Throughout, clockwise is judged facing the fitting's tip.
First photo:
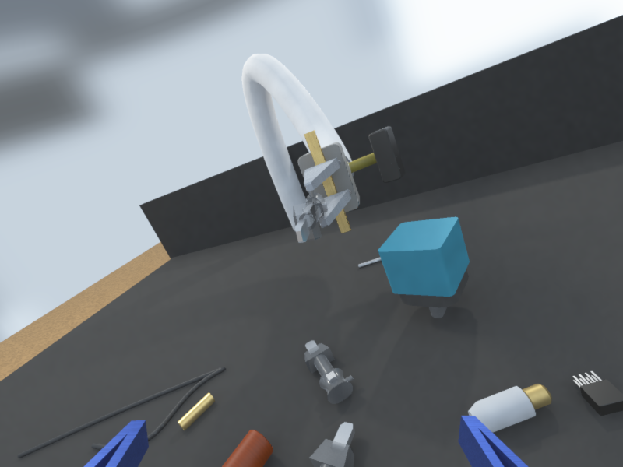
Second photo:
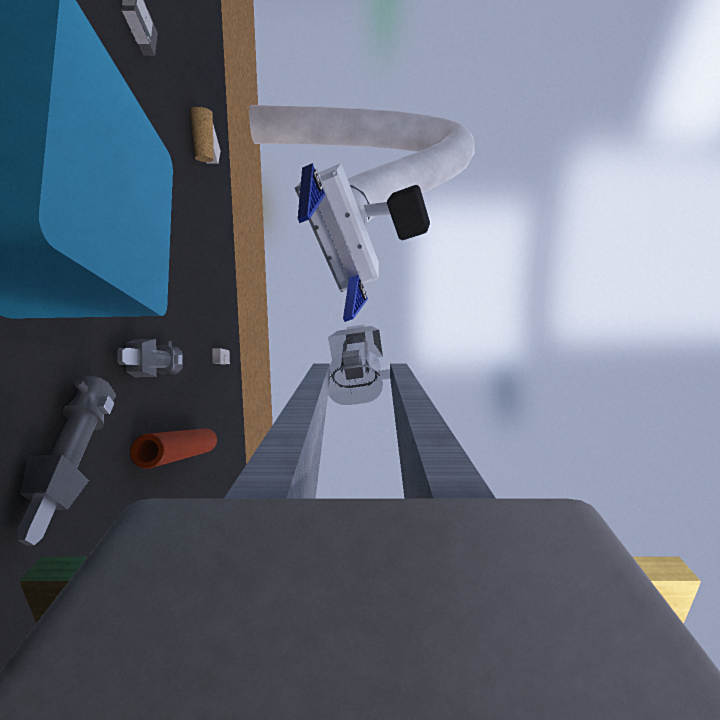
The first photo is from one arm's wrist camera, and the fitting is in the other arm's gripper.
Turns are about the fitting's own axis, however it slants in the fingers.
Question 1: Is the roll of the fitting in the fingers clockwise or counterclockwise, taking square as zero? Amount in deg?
clockwise, 8.6°
